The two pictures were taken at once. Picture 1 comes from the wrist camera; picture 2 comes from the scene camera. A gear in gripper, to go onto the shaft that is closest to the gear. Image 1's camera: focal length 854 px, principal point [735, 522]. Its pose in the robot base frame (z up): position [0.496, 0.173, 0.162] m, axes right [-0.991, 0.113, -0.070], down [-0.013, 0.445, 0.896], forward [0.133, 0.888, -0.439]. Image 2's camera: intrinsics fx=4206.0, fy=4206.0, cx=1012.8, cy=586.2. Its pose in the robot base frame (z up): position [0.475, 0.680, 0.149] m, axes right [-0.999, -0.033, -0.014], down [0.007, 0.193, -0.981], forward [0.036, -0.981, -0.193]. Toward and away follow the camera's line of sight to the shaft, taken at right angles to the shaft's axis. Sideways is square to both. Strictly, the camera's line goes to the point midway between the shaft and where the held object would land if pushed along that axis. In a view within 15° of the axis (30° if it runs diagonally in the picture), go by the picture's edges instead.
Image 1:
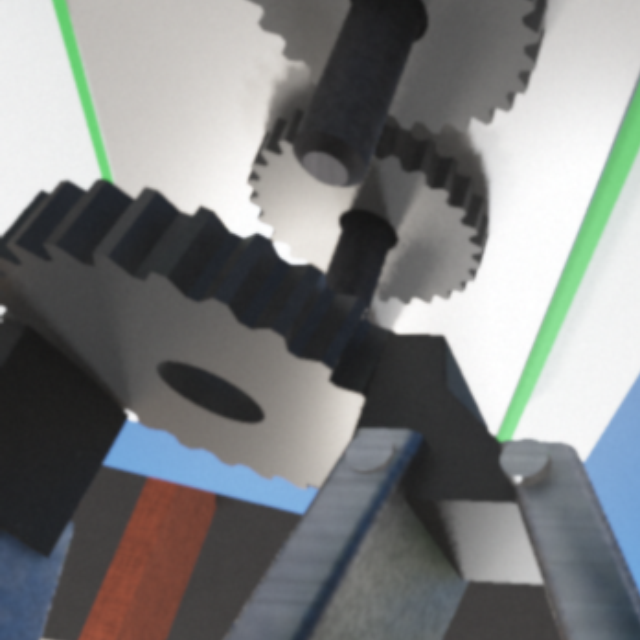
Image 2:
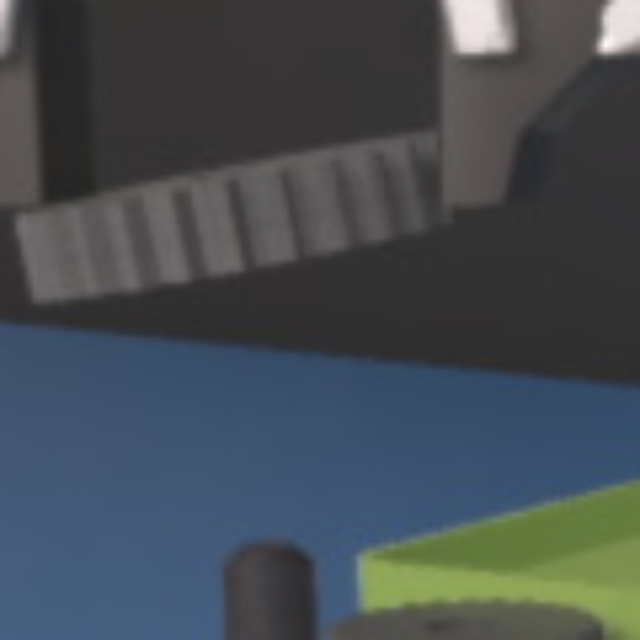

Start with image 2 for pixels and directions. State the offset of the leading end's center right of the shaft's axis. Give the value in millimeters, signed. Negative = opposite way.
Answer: 1
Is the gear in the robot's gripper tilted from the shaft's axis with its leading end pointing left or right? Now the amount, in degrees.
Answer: right, 9°
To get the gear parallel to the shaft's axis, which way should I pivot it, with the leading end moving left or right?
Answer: left
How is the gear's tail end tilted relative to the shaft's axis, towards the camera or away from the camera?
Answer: away
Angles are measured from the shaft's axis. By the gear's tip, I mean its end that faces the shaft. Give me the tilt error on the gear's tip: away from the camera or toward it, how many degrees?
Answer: Toward the camera, 3°
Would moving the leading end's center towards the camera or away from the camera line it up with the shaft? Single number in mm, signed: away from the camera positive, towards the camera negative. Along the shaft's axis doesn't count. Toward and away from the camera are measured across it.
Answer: -2
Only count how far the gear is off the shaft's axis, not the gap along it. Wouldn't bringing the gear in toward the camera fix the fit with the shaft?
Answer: Yes
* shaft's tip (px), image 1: [325, 169]
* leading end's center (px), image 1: [248, 335]
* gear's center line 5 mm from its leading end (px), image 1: [228, 367]
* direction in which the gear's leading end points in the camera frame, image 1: [0.24, -0.87, 0.43]
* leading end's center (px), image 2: [257, 255]
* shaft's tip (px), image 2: [267, 545]
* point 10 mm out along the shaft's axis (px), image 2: [262, 451]
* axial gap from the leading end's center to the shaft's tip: 30 mm
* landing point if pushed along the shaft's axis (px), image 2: [272, 542]
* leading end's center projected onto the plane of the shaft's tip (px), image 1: [319, 158]
